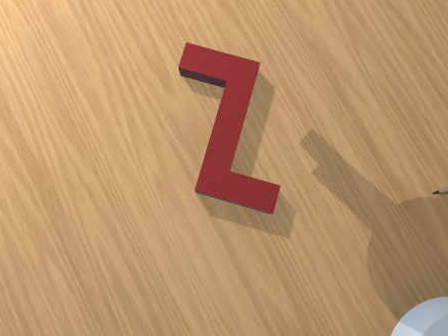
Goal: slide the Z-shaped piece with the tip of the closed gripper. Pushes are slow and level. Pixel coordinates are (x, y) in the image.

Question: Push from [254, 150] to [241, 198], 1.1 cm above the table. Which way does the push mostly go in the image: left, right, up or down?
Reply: down

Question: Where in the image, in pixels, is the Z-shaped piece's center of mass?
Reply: [228, 127]

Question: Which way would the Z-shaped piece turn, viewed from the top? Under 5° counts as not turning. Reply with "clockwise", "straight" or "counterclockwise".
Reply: clockwise
